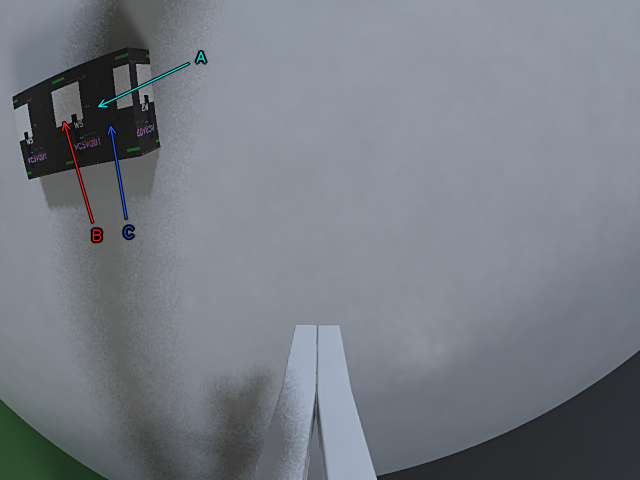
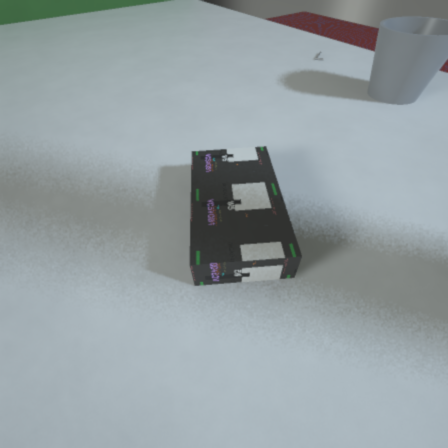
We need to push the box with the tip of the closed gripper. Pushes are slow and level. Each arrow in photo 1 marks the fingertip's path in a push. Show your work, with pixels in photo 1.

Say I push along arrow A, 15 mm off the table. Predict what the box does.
Center of mass: [77, 118]
Path: [188, 63] to [98, 106]
Looking along the push, its line passes 1 mm left of the center of mass.
That leaves almost no lever to turn it.
Answer: It slides along with almost no turn.
